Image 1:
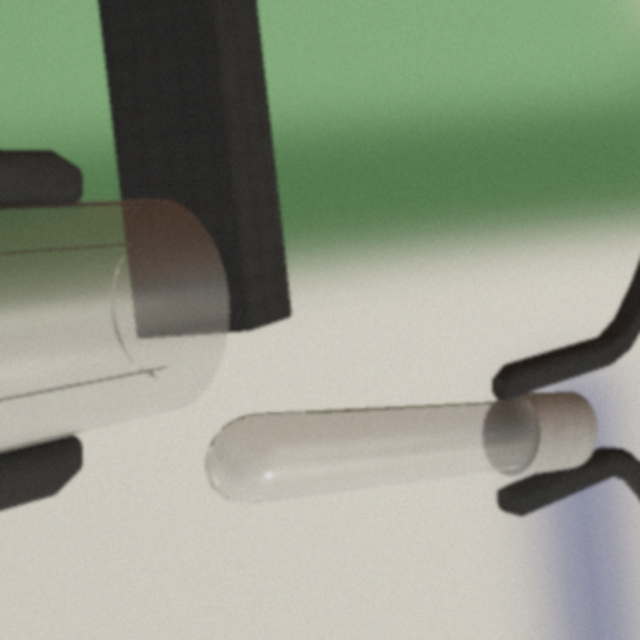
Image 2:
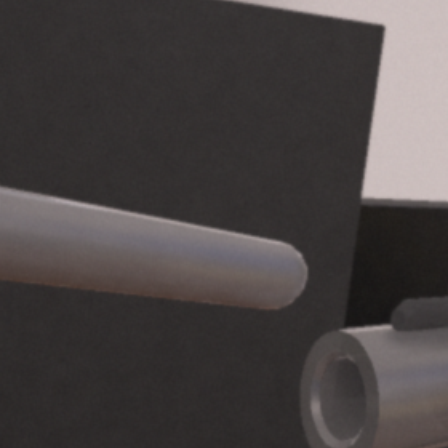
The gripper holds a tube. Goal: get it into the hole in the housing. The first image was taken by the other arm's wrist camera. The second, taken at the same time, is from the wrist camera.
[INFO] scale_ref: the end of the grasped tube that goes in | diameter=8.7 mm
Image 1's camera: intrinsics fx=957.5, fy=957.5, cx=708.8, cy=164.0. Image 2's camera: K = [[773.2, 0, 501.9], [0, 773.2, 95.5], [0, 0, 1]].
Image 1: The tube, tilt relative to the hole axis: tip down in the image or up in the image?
up
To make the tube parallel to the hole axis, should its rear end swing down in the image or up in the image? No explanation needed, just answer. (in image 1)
up
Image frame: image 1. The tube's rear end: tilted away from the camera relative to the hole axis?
no
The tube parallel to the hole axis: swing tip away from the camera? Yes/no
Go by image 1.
no
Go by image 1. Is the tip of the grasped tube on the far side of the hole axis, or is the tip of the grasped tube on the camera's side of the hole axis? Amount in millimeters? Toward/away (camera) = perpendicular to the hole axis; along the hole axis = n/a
far side, 7.0 mm
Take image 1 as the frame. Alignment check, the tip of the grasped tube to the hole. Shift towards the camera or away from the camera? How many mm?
towards, 7.0 mm
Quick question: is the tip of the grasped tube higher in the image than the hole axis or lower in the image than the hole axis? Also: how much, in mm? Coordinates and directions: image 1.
lower, 14.9 mm
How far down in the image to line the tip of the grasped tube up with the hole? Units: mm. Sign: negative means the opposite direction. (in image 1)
-14.9
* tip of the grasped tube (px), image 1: (212, 461)
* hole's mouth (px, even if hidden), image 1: (159, 304)
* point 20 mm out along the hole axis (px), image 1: (342, 280)
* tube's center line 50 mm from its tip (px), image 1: (558, 430)
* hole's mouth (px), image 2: (337, 399)
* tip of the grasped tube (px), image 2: (297, 279)
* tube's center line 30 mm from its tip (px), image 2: (79, 245)
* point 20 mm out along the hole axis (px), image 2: (199, 423)
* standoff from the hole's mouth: 7.3 mm
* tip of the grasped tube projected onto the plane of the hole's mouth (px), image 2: (342, 277)
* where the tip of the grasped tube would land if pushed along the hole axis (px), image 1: (136, 484)
